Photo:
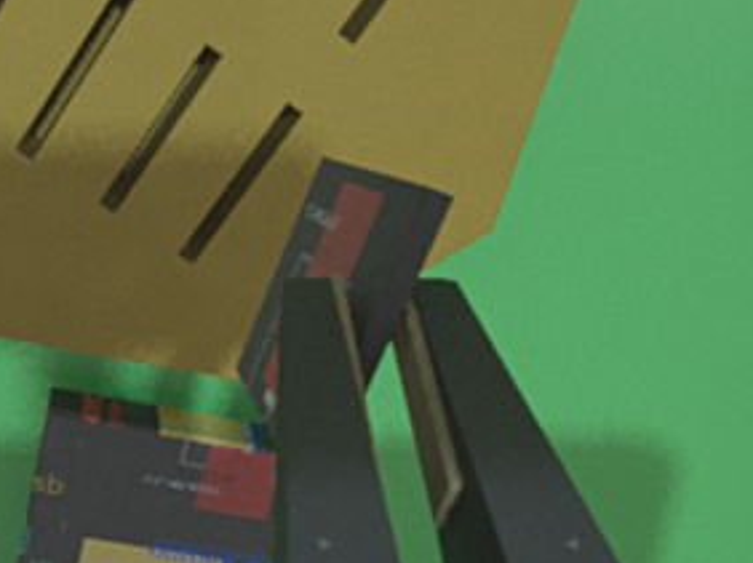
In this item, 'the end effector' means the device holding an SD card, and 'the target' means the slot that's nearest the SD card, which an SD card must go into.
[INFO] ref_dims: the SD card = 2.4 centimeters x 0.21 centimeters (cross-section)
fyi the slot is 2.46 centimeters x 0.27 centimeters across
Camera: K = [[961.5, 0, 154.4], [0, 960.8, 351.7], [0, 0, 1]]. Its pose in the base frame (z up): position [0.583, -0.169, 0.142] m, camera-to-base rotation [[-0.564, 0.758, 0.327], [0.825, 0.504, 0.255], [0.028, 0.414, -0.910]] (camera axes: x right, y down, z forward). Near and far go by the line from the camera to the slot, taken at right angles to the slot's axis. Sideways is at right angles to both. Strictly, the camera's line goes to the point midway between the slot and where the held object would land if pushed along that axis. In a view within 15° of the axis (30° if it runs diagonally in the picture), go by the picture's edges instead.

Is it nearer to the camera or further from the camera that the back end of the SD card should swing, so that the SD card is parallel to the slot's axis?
Further
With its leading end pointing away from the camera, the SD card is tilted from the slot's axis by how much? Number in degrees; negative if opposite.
+7
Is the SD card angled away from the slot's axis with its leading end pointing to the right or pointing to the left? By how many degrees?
Left, 6°
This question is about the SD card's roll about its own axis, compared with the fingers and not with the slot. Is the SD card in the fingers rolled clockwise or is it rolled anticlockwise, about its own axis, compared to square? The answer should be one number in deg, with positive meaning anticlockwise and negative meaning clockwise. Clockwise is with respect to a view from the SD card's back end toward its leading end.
-21
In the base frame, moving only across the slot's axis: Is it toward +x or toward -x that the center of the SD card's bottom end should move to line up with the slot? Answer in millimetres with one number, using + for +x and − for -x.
0
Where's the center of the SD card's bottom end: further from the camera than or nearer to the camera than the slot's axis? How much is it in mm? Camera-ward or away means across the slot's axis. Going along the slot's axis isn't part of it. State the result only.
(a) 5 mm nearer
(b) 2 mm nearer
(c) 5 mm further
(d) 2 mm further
d
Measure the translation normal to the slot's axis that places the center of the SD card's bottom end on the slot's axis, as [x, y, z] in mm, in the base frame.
[0.0, -2.4, 0.0]
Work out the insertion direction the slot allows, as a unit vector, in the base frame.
[0.00, 0.00, -1.00]
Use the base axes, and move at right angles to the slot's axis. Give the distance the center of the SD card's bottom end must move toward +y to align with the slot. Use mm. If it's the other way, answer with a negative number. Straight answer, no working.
-2
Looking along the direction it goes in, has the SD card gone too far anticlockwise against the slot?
Yes
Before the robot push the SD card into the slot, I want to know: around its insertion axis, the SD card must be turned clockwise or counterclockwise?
Clockwise
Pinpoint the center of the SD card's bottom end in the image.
x=286, y=268
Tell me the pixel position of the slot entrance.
x=238, y=186
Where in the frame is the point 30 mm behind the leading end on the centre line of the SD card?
x=366, y=340
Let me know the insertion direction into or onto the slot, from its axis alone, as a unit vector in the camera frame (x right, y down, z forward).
[-0.03, -0.41, 0.91]
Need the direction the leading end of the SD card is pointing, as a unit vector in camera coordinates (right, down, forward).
[-0.07, -0.26, 0.96]
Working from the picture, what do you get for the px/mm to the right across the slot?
7.7
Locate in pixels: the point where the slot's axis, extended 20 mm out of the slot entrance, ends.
x=257, y=231
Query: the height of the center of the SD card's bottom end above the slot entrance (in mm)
29 mm
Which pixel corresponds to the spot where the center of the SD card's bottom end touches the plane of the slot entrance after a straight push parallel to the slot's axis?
x=253, y=195
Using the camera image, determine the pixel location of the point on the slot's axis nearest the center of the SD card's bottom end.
x=268, y=256
